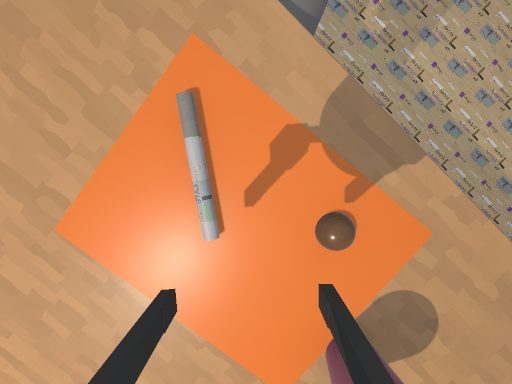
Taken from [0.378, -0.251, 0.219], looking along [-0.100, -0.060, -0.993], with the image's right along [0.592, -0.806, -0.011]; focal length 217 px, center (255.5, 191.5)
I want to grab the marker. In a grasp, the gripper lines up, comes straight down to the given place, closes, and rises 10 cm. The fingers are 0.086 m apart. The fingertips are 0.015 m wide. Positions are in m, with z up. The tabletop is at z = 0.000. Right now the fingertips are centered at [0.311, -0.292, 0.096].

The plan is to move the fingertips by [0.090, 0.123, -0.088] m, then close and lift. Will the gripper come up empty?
No.
